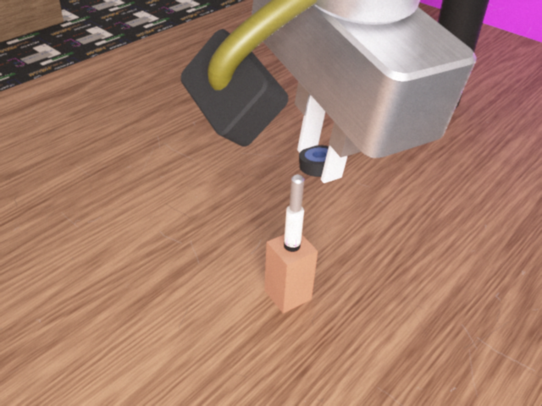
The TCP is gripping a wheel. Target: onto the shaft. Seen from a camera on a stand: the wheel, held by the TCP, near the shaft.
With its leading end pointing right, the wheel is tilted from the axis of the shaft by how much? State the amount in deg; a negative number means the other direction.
6
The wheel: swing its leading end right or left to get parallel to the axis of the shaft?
left
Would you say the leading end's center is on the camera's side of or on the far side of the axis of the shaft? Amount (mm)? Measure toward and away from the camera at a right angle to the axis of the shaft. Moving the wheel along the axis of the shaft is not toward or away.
7.5 mm to the far side
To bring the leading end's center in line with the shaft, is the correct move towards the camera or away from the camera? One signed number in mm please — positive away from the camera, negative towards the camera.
-7.5
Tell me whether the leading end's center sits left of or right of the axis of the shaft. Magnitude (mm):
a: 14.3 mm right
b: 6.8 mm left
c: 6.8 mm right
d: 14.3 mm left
a
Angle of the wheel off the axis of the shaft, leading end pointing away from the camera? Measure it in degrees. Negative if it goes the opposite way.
-7
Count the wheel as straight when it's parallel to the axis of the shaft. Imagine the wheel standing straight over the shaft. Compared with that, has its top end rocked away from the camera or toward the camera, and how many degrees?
Away from the camera, 7 degrees.
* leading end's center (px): [319, 167]
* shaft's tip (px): [298, 177]
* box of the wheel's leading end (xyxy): [299, 157, 339, 177]
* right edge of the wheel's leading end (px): [339, 167]
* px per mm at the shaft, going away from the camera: 0.9
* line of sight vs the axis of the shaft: 52 degrees
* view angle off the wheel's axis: 60 degrees
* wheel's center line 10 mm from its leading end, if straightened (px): [320, 155]
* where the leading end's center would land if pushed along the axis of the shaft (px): [318, 173]
